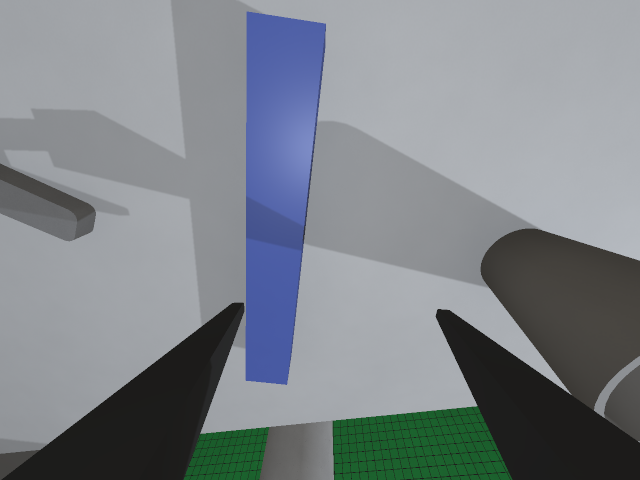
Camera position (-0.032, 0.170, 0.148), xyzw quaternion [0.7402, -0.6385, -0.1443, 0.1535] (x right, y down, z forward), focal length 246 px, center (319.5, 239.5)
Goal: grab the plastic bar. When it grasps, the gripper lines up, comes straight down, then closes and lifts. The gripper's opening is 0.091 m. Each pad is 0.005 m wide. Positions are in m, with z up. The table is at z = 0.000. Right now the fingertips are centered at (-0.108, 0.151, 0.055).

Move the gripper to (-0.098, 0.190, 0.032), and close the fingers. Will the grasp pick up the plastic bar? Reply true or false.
false
